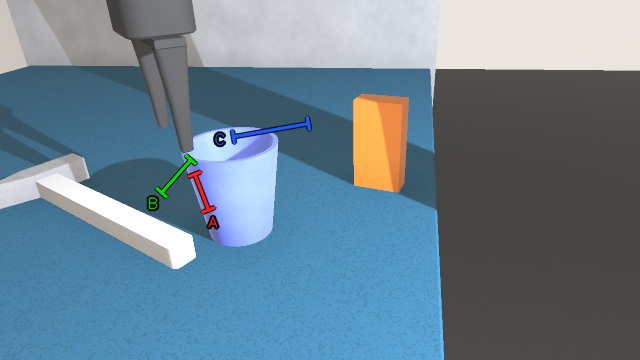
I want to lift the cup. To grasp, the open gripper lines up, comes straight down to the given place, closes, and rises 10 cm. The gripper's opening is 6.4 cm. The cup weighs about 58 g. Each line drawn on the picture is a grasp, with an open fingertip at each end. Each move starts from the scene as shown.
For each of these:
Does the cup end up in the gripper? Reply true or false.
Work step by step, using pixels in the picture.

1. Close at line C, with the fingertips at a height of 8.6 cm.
Open fingertips: (233, 136) and (308, 123)
Way in: clear.
Between the pads: nothing. They close 0.6 cm short of it.
Answer: false

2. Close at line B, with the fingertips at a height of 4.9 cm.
Open fingertips: (161, 192) and (190, 159)
Way in: clear.
Between the pads: nothing. They close 0.9 cm to the side of it.
Answer: false
